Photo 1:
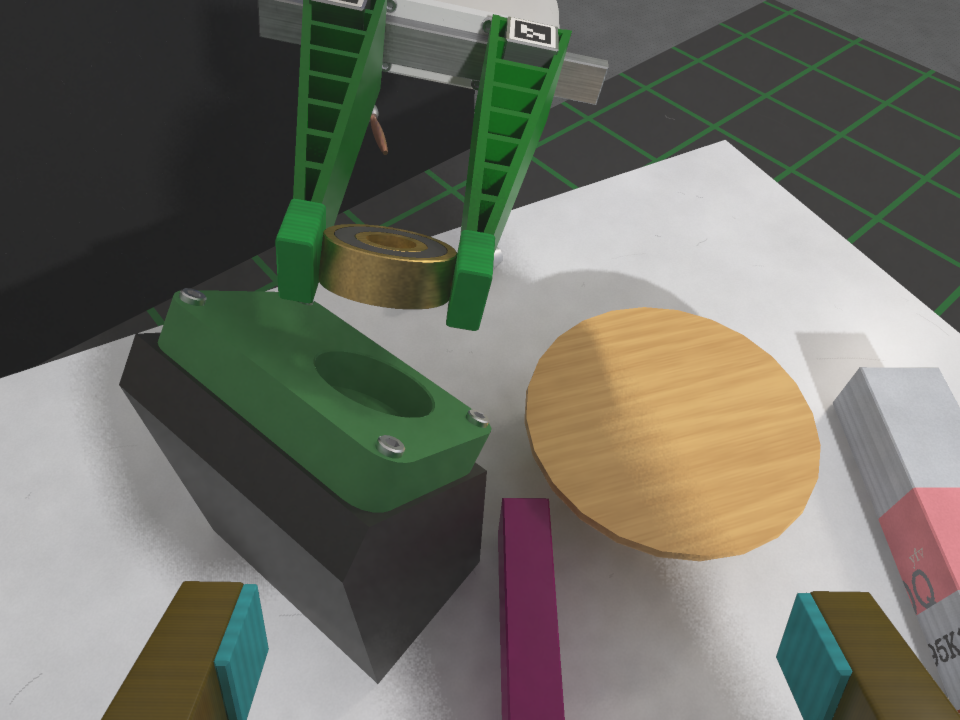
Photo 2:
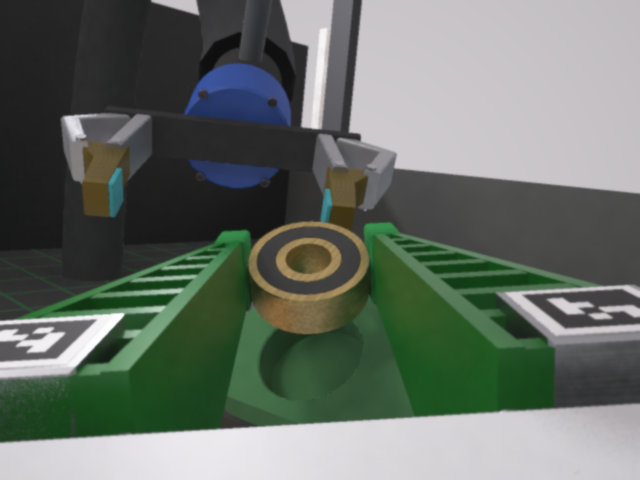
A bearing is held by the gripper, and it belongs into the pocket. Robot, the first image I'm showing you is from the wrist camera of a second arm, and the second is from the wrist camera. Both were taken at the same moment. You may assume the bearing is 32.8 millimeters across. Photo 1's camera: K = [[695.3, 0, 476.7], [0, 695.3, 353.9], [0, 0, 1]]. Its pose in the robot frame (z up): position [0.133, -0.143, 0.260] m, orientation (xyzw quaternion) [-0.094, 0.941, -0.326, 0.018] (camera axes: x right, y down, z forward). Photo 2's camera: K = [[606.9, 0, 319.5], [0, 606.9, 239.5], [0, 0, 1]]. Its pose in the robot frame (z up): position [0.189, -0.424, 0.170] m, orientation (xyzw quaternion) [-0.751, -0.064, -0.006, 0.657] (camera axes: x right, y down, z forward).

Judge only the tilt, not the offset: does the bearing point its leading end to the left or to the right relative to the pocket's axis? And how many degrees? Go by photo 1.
right, 14°
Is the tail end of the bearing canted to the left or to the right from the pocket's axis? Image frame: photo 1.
left
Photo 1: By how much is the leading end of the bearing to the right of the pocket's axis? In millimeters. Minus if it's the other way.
-7.6
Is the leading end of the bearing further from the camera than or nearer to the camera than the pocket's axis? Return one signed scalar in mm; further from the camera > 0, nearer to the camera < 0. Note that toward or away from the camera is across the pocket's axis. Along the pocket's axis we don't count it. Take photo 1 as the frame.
-1.4
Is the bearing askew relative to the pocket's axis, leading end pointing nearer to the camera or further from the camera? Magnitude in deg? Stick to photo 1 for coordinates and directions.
further, 3°
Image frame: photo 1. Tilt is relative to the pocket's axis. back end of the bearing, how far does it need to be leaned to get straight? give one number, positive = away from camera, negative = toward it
+3°
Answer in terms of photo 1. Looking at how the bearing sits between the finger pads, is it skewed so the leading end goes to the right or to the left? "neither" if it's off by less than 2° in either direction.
neither
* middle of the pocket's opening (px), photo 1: [375, 381]
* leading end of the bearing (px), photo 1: [384, 286]
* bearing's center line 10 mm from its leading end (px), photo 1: [390, 248]
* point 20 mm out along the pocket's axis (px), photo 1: [405, 315]
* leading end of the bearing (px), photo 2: [310, 289]
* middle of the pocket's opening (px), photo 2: [309, 352]
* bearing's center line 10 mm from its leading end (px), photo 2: [308, 263]
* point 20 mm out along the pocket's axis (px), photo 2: [289, 310]
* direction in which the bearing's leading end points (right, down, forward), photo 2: [0.03, 0.77, 0.63]
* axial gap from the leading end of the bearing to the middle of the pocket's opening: 24.9 mm
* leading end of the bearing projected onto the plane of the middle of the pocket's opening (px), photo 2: [333, 343]
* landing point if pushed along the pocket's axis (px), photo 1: [348, 371]
